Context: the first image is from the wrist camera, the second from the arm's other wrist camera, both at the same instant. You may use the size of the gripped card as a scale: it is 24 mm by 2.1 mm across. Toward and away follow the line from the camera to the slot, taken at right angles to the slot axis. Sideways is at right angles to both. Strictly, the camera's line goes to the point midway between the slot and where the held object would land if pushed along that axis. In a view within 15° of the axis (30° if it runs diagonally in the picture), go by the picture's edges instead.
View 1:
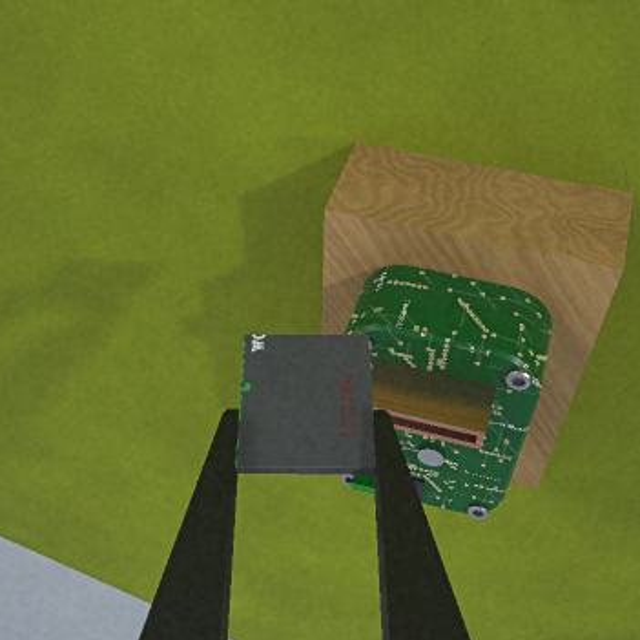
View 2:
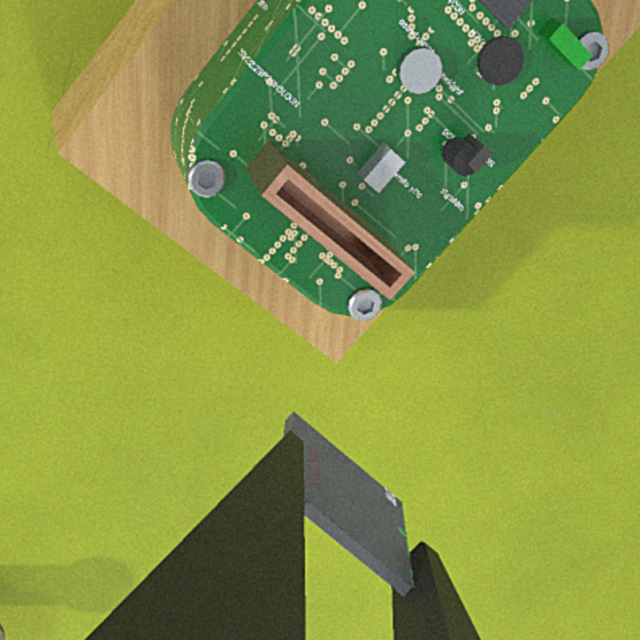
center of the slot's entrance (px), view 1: (420,426)
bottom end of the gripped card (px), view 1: (306,337)
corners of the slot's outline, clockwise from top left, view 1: (366,409), (477,436), (475,444), (365,417)
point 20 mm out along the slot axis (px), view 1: (398,500)
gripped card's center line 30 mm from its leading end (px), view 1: (305,461)
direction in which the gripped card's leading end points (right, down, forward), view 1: [0.00, -0.78, 0.62]
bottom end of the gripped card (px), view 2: (344,461)
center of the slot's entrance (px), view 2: (340,235)
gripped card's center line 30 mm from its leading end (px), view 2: (346,535)
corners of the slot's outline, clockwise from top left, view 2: (288,178), (402,274), (390,287), (275,193)
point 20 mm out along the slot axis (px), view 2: (375,283)
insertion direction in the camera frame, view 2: [-0.21, -0.51, 0.83]
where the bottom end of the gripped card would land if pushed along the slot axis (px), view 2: (334,441)
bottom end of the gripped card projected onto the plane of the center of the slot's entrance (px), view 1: (316,313)

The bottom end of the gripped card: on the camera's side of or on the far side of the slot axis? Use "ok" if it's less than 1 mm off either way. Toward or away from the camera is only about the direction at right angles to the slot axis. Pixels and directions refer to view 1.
camera's side

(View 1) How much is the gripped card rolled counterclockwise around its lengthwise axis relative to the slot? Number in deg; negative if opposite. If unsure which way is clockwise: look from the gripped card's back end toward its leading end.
0

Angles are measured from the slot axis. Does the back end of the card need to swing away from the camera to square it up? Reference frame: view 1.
Yes

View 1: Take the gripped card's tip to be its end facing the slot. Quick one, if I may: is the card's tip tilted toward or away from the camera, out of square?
Away
